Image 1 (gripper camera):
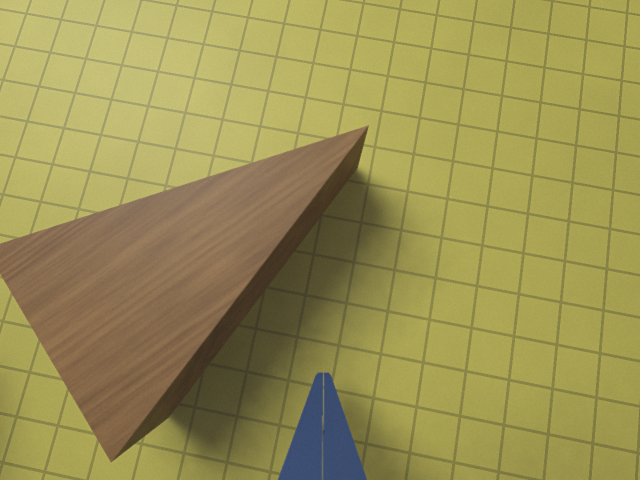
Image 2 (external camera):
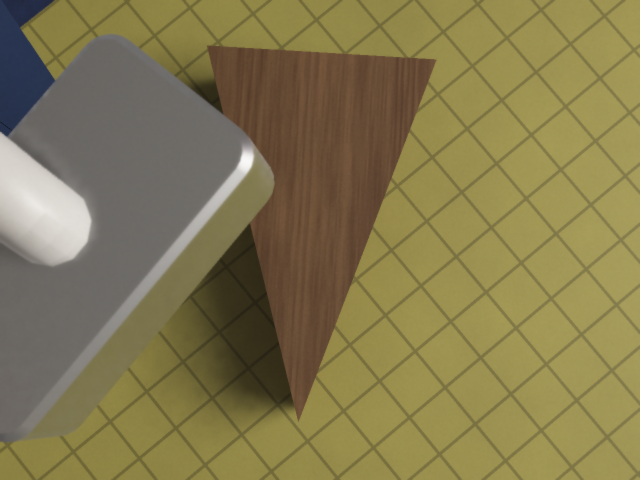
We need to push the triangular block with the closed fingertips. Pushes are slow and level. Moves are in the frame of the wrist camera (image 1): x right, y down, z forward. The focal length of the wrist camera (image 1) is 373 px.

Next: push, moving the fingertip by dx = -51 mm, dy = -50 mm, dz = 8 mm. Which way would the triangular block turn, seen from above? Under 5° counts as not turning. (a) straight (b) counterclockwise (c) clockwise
b

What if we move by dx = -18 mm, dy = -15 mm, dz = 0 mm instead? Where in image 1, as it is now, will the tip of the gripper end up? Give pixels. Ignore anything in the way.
(273, 334)
